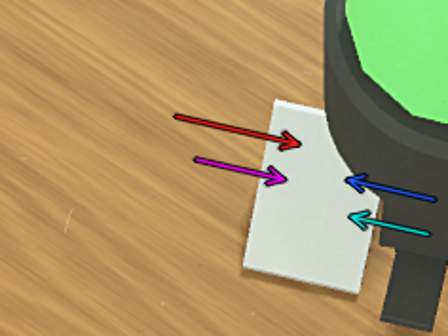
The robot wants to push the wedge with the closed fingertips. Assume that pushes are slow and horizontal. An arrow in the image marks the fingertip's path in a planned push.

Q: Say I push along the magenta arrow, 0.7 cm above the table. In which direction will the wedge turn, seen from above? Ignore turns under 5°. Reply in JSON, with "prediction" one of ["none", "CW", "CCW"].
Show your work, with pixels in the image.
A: The push goes from [196, 159] to [283, 179].
In the image, it goes mostly right.
The center of mass is at [322, 184]. Projected to the push's height, it's at [322, 189].
The push's line passes through the center of mass.
Pushing right, through the center of mass, slides it with almost no turn.
Answer: {"prediction": "none"}
